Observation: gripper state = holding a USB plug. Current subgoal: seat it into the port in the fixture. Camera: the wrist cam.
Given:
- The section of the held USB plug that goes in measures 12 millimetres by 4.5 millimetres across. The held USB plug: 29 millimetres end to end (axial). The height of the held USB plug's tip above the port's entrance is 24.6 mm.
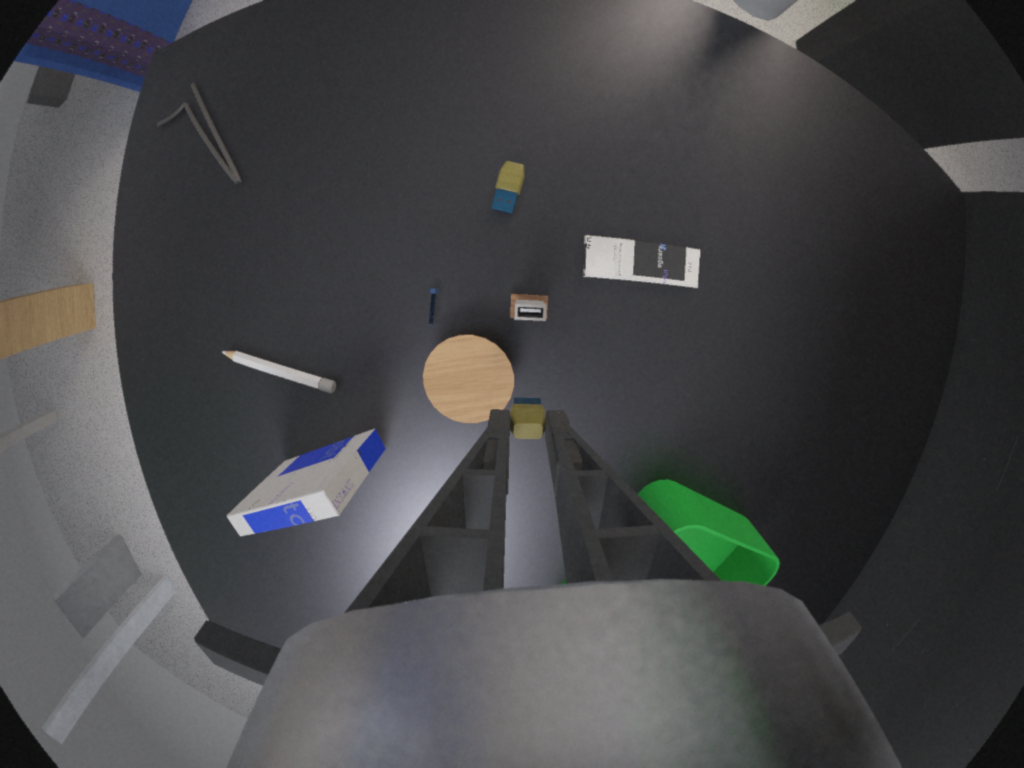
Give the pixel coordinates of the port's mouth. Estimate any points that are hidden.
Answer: (530, 312)

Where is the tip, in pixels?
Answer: (527, 402)

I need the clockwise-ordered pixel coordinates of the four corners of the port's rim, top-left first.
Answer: (517, 306), (543, 308), (542, 318), (517, 316)

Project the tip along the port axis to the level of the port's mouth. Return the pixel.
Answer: (526, 385)

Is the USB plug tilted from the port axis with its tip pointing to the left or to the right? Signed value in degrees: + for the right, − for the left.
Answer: 0

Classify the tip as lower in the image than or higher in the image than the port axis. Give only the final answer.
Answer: Lower

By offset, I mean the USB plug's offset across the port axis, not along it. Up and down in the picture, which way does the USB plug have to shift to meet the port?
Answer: Up

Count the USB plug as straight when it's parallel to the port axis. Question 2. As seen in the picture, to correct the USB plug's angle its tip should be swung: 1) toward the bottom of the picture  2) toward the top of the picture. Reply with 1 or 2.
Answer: 1

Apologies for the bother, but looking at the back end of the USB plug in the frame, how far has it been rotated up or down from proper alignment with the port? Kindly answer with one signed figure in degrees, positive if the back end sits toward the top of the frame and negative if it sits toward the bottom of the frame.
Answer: -2°

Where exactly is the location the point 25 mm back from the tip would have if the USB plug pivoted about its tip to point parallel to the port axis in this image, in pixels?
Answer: (528, 424)

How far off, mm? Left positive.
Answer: 1.7 mm

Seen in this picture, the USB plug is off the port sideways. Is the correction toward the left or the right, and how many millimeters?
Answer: Toward the right, 1.7 mm

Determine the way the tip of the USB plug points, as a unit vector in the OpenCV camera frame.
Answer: [0.02, -0.33, 0.94]

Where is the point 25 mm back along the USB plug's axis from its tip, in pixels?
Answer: (527, 426)
